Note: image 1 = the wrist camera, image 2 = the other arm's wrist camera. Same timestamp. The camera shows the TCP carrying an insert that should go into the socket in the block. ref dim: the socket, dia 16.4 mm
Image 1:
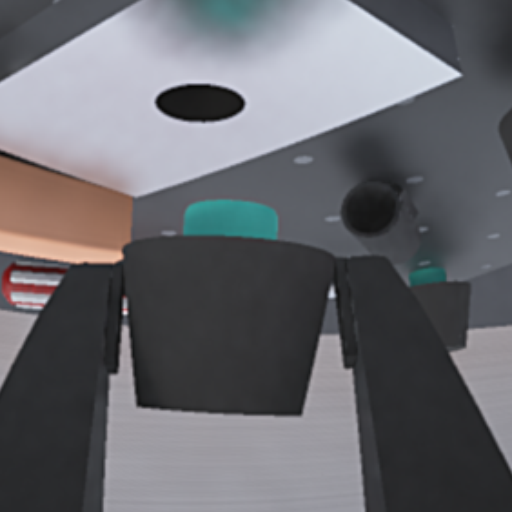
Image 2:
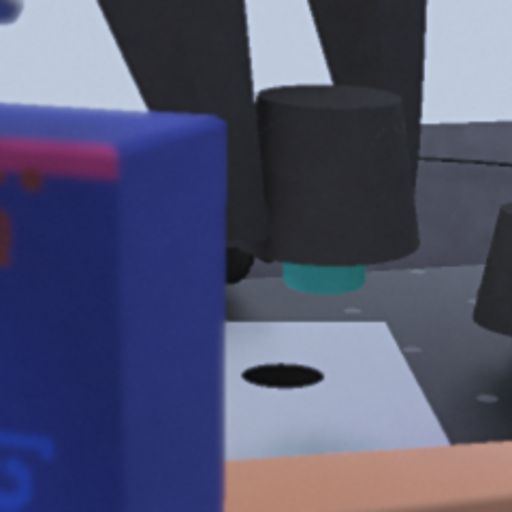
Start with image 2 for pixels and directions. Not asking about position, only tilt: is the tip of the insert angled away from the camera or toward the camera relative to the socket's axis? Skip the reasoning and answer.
Away

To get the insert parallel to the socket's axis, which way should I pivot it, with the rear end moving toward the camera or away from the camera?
Away

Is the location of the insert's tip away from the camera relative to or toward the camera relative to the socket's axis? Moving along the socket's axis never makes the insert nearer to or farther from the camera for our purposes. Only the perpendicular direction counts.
Away

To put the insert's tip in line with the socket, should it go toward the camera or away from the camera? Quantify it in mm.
Toward, 1.0 mm
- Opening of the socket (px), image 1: [200, 104]
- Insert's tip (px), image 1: [231, 212]
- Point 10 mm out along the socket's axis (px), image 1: [199, 155]
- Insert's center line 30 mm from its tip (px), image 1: [221, 381]
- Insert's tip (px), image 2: [323, 282]
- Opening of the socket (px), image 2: [282, 375]
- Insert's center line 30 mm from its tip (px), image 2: [328, 126]
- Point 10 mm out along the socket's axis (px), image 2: [283, 326]
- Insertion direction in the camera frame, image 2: [-0.04, 0.96, 0.29]
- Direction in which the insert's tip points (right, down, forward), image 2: [-0.04, 0.93, 0.36]
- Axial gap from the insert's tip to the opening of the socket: 18.8 mm
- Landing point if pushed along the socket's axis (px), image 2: [321, 374]
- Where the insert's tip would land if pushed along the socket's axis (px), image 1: [231, 116]
